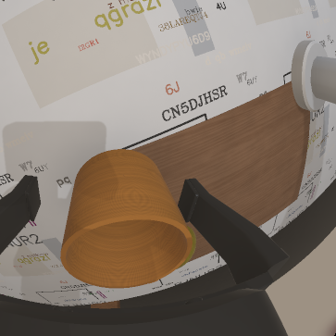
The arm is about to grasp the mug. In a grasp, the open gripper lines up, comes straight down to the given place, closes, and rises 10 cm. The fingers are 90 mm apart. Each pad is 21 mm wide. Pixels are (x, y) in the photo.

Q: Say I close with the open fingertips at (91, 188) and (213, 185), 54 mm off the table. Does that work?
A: No
